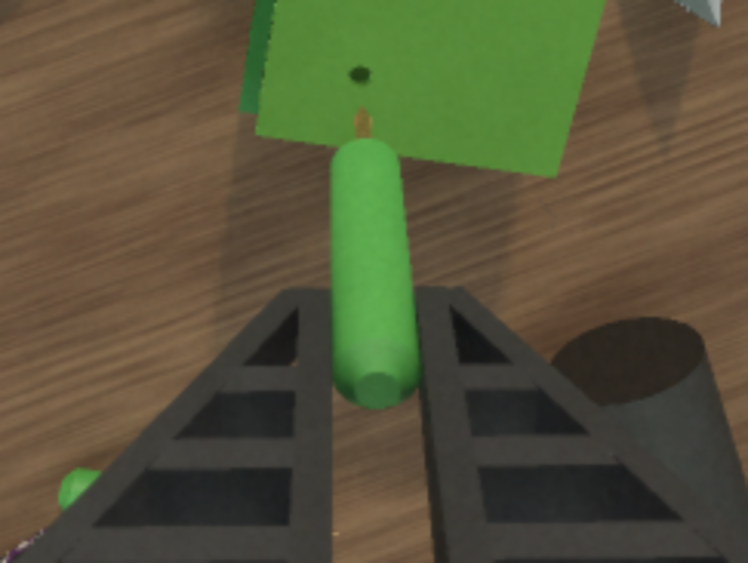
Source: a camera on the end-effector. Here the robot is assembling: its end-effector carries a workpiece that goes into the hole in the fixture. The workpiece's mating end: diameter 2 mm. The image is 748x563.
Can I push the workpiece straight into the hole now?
Yes. It's lined up and straight, so slide it straight in.
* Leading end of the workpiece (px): (361, 106)
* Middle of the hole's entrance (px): (360, 77)
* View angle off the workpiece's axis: 29 deg
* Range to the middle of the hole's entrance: 15.3 cm
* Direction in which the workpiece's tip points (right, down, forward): [-0.01, -0.39, 0.92]
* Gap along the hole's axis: 8.0 mm
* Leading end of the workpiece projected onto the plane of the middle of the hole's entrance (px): (360, 77)
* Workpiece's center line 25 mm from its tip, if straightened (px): (368, 221)
